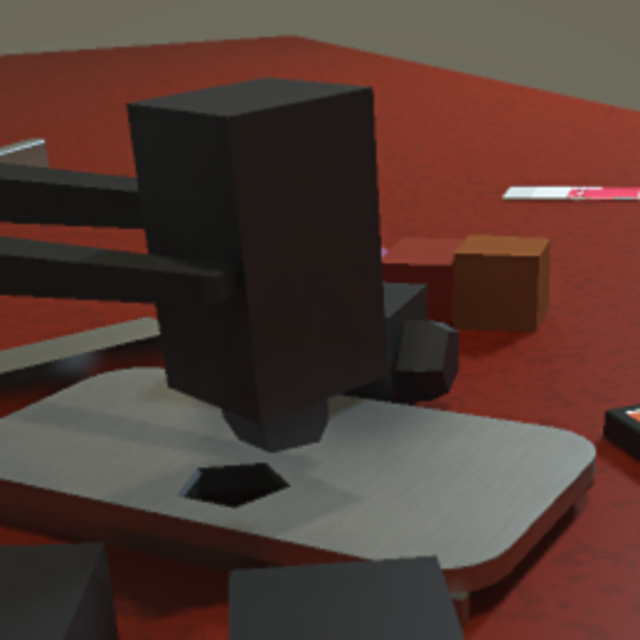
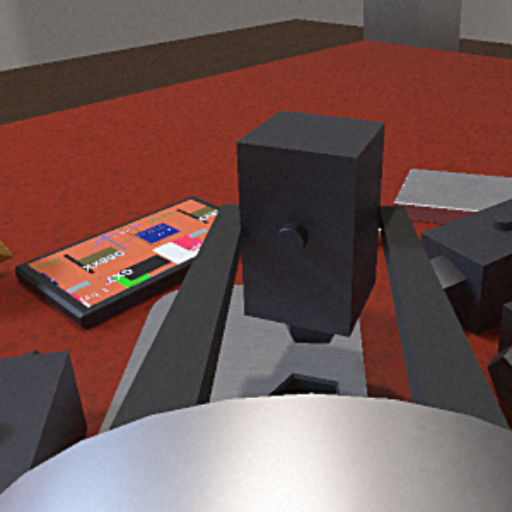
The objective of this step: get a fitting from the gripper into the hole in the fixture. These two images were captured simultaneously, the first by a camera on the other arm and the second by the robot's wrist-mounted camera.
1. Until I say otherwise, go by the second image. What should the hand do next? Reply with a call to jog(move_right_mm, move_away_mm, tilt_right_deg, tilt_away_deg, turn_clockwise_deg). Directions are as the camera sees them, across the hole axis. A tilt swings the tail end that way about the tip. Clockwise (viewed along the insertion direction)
jog(-3.3, -15.2, -2, 0, -19)
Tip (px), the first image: [282, 435]
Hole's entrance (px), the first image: [233, 483]
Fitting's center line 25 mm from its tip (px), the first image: [270, 314]
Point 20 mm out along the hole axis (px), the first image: [225, 394]
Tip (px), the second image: [312, 329]
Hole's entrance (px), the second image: [304, 399]
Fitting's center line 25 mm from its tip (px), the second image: [313, 259]
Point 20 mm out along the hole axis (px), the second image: [302, 345]
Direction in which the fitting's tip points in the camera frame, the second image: [-0.02, 0.91, 0.42]
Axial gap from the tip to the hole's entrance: 1.4 cm
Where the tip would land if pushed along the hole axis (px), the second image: [314, 365]
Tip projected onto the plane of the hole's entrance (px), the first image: [287, 500]

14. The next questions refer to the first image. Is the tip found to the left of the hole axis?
No
